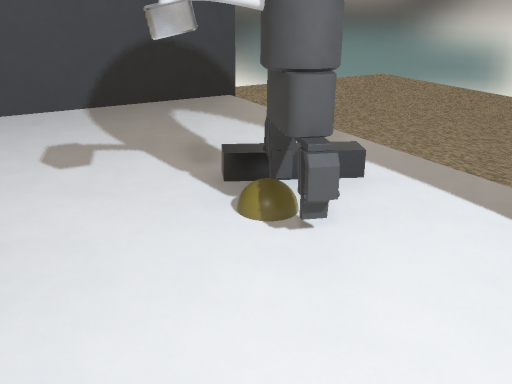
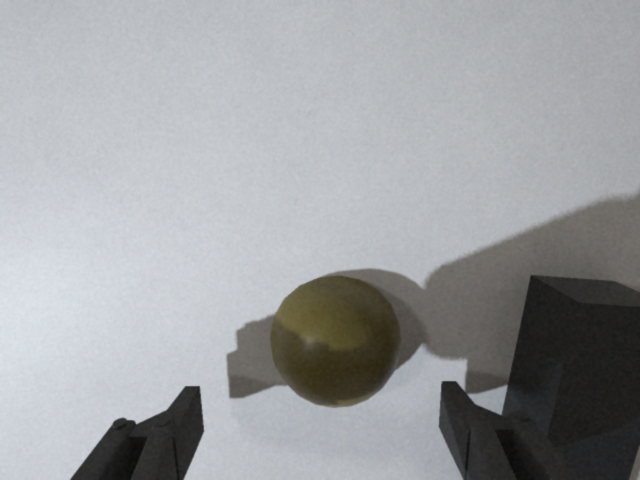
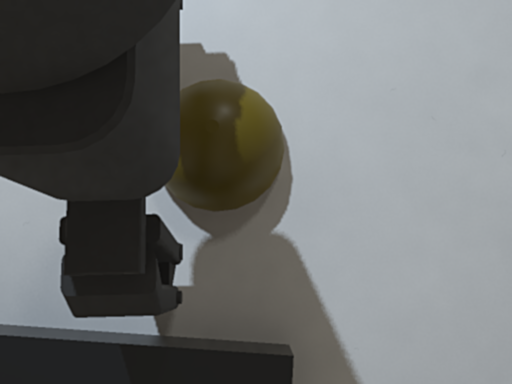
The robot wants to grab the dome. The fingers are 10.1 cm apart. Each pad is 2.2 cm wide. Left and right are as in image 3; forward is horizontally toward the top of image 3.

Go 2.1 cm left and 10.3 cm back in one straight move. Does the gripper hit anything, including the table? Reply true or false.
true
